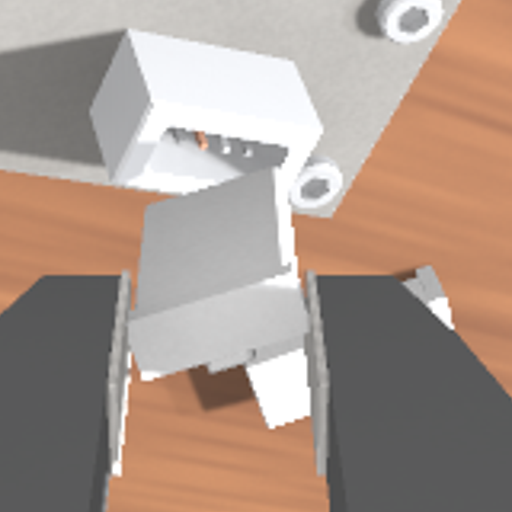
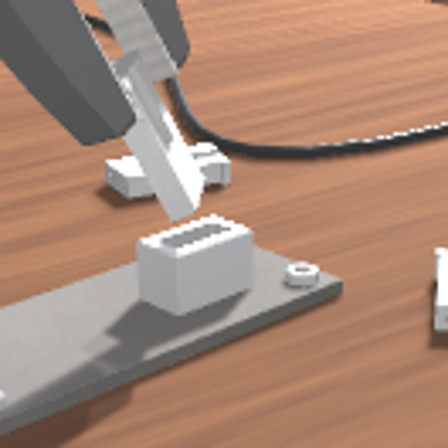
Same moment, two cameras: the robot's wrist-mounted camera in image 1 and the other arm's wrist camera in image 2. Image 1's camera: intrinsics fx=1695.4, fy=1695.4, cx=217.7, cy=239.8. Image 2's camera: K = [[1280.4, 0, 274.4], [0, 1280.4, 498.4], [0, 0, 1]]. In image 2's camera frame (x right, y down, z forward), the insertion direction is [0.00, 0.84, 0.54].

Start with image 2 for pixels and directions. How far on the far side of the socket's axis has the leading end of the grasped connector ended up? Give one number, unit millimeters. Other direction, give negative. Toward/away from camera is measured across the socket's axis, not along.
-1.6
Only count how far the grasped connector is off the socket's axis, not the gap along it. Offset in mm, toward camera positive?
1.6 mm
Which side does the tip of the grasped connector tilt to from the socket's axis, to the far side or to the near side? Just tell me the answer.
far side
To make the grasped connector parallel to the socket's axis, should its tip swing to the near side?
yes
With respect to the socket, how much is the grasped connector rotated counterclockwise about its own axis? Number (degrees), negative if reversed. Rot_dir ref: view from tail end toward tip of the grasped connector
39
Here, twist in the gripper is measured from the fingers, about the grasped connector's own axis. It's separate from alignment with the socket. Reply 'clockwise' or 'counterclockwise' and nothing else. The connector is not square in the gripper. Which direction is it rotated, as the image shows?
counterclockwise
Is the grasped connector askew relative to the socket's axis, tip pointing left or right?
right
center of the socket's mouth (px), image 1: (218, 158)
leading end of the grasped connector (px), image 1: (217, 208)
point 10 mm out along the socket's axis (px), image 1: (245, 229)
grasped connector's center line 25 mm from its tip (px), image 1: (217, 325)
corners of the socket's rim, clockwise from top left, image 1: (165, 125), (292, 146), (268, 189), (143, 170)
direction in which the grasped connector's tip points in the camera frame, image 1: [0.00, -0.39, 0.92]
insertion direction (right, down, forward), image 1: [-0.24, -0.69, 0.68]
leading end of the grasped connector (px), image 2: (189, 201)
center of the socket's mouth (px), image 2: (195, 234)
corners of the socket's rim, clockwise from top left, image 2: (155, 240), (212, 221), (234, 229), (176, 249)
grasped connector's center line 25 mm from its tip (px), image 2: (117, 73)
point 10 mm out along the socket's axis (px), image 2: (193, 180)
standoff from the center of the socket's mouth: 6.8 mm
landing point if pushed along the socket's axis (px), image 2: (190, 238)
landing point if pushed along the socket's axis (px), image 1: (200, 160)
